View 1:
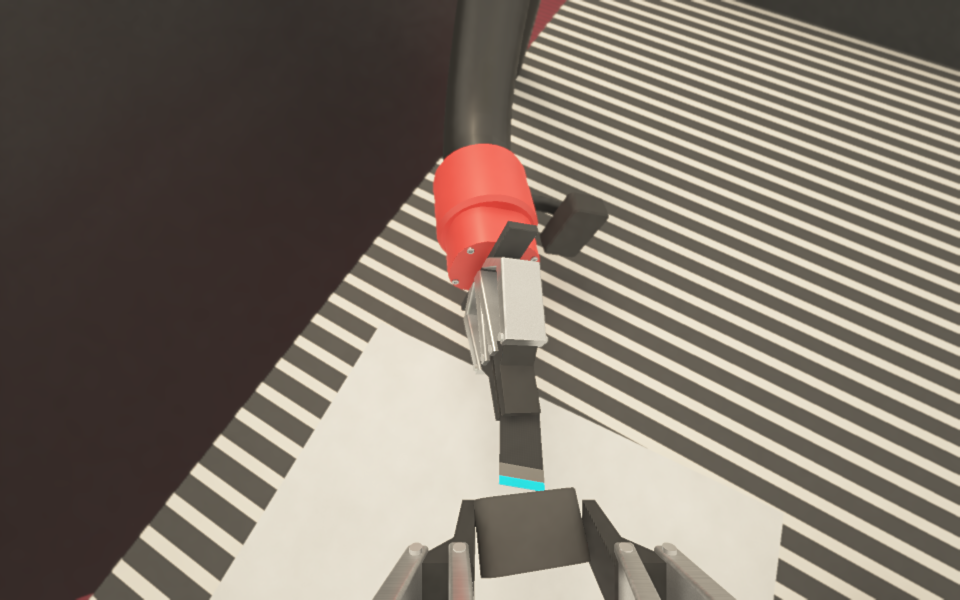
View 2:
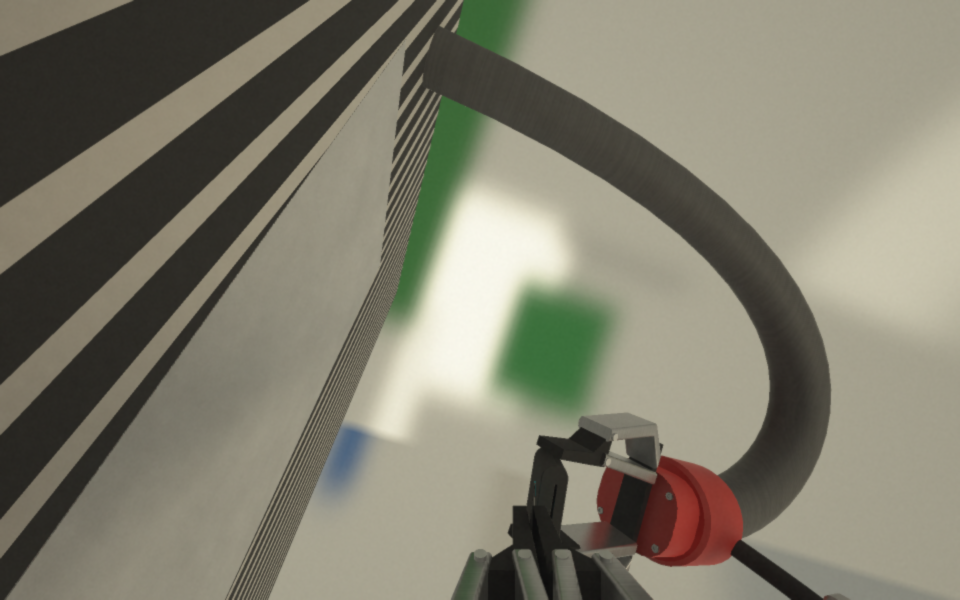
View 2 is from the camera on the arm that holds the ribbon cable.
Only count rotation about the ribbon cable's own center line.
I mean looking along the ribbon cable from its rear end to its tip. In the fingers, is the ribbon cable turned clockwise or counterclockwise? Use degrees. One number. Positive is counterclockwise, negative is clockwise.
-3

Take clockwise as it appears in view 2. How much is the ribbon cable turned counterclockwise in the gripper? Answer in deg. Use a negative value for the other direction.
-3
